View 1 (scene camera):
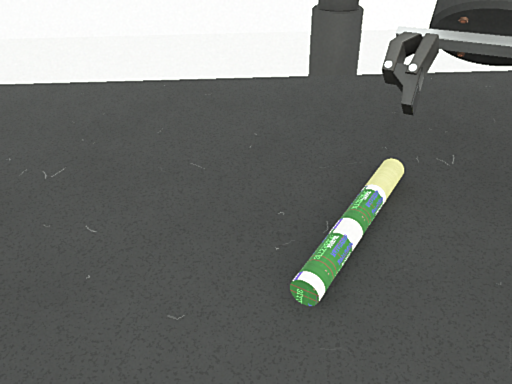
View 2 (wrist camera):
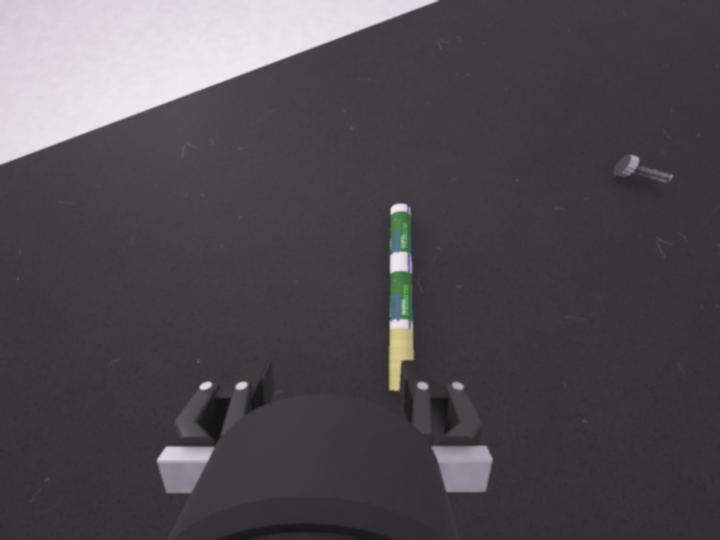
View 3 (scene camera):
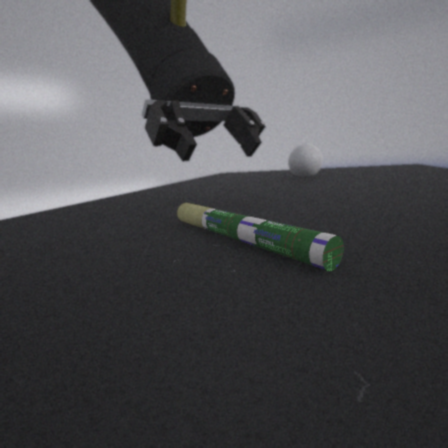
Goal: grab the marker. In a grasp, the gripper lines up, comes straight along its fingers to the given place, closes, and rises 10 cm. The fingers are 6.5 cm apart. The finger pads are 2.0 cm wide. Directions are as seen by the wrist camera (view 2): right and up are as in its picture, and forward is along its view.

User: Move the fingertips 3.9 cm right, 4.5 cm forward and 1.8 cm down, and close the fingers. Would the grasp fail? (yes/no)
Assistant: no

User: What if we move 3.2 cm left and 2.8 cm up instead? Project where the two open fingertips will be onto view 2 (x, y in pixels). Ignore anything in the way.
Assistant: (209, 321) and (337, 322)

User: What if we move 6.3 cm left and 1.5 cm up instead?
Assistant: (149, 347) and (276, 347)

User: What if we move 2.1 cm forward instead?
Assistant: (283, 363) and (395, 363)

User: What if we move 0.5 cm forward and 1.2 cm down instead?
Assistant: (275, 395) and (398, 395)

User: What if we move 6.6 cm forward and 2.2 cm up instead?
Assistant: (299, 313) and (387, 314)

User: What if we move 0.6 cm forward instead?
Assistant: (276, 371) and (398, 372)

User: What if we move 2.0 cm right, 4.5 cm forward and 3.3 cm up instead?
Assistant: (323, 301) and (420, 301)
